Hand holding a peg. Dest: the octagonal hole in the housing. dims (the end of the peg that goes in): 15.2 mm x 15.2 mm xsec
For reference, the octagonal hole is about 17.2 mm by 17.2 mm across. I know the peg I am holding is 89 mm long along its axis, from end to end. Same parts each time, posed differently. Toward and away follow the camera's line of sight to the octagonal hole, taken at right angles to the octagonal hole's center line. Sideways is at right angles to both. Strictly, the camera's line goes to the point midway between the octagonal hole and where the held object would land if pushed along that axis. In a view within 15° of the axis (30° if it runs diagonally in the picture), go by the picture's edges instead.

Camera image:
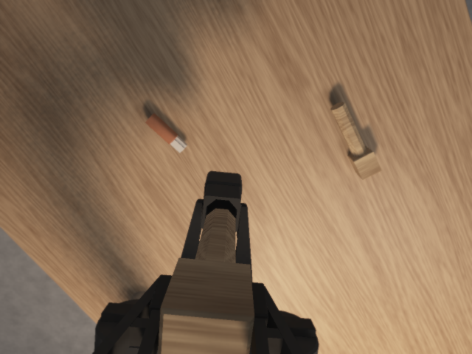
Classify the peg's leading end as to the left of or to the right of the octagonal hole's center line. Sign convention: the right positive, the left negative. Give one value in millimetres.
0.0

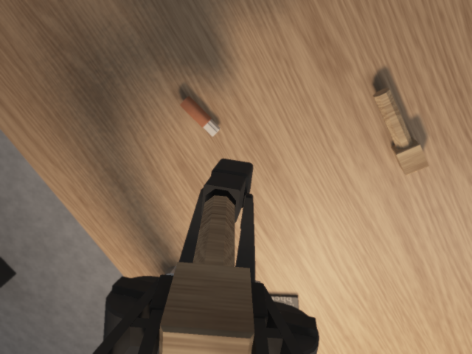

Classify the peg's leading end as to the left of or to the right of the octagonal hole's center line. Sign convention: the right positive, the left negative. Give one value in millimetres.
+0.8

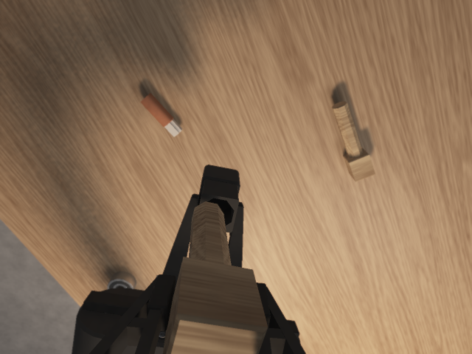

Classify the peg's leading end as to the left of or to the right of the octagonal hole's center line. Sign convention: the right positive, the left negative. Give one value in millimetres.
-4.8

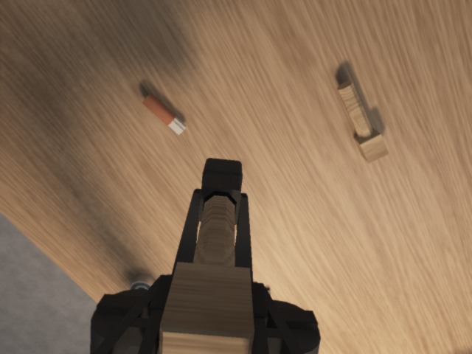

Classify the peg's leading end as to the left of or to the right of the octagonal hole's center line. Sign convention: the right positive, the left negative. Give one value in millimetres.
0.0

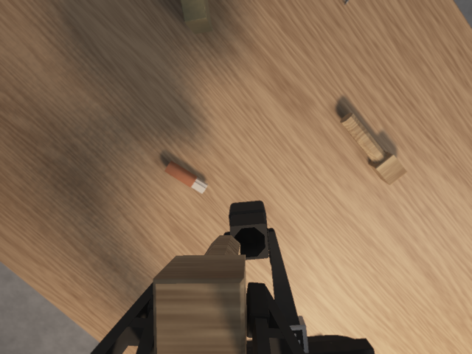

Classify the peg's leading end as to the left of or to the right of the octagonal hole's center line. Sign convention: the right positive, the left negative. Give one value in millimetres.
-12.6

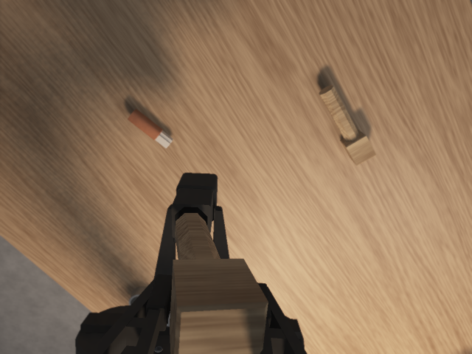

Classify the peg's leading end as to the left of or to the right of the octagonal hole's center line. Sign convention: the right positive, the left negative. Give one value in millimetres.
+0.2
